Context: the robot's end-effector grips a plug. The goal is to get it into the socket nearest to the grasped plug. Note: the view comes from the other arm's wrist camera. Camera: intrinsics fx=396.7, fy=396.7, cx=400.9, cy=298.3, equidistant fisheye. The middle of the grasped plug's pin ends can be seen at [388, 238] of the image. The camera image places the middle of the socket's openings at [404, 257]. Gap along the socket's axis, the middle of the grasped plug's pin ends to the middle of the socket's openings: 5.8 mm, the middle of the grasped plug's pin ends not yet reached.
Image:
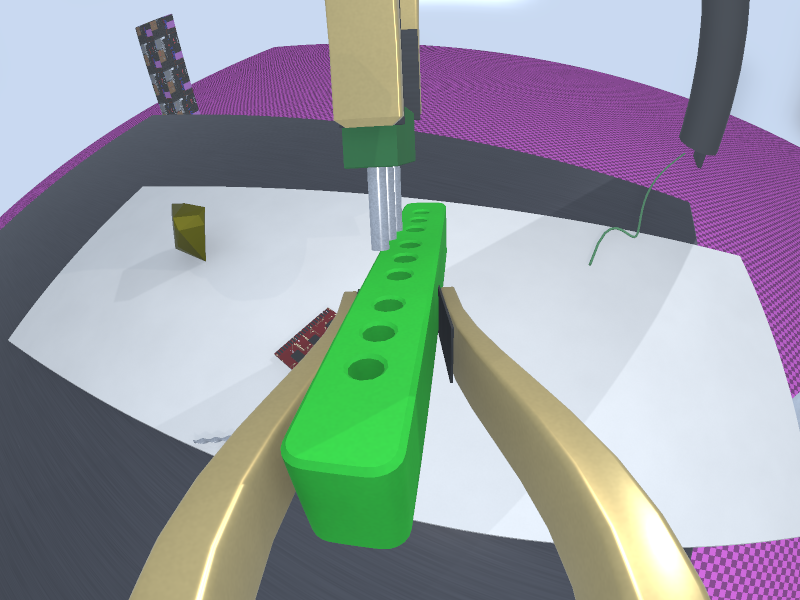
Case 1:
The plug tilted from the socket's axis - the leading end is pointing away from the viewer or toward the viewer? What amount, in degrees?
6 degrees toward
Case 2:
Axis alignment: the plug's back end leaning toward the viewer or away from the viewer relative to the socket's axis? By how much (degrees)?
6 degrees away
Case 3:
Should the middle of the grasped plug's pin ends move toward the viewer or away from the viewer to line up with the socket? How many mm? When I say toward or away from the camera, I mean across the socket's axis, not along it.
1.2 mm toward
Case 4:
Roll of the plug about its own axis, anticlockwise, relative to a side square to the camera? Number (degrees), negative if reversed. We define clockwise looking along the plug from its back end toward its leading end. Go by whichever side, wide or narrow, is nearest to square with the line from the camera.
-11
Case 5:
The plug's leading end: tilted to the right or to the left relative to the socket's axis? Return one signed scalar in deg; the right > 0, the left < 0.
-1
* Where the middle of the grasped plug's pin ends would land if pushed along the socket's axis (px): [389, 257]
